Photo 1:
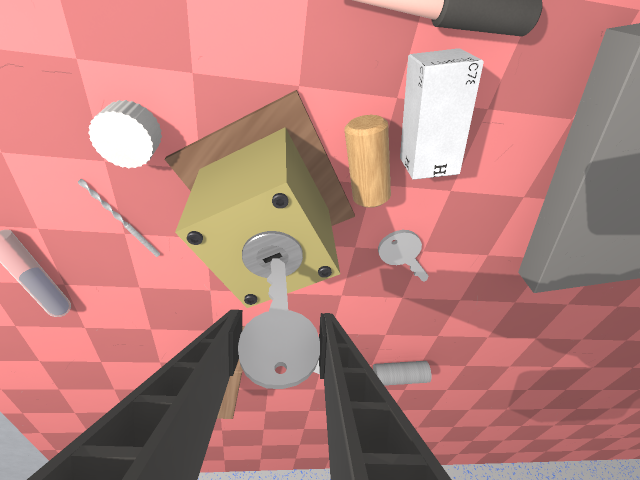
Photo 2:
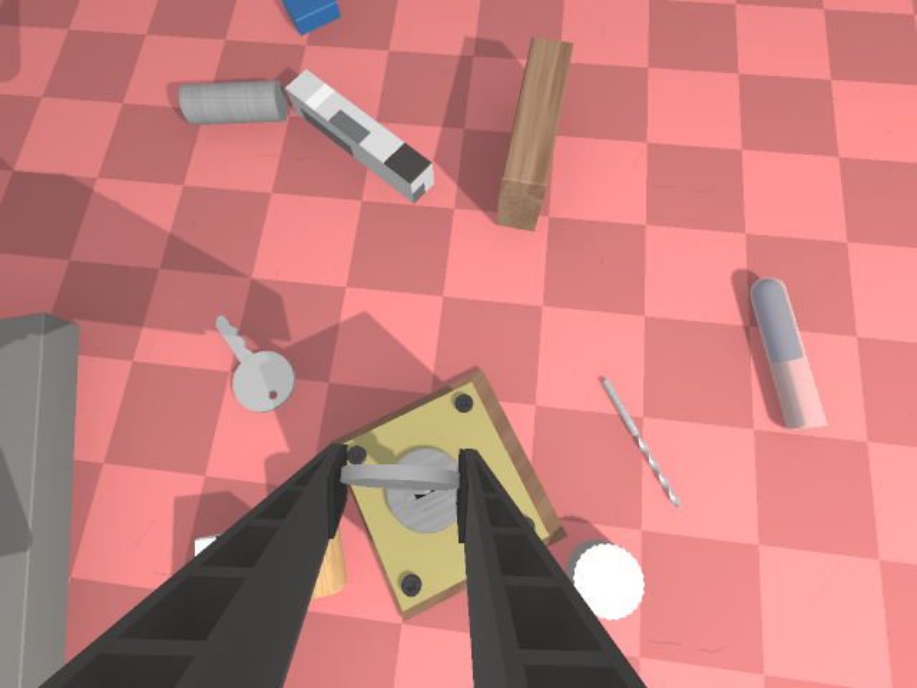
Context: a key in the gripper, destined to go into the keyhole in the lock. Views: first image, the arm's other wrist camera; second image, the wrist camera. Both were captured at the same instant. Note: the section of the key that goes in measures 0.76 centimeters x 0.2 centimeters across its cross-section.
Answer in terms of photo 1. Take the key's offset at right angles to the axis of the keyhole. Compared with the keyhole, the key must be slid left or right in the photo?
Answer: Left
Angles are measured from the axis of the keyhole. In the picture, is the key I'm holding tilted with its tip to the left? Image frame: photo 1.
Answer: Yes
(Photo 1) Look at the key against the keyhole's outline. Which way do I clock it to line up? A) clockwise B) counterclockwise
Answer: B
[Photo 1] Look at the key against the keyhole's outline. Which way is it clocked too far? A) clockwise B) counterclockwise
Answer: A
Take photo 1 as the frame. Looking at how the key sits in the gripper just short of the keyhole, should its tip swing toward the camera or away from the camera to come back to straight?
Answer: Its tip should swing 5° away from the camera.
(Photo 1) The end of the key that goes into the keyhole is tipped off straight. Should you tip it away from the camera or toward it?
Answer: away
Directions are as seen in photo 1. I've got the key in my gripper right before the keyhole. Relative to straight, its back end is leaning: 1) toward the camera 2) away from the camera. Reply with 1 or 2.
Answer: 2
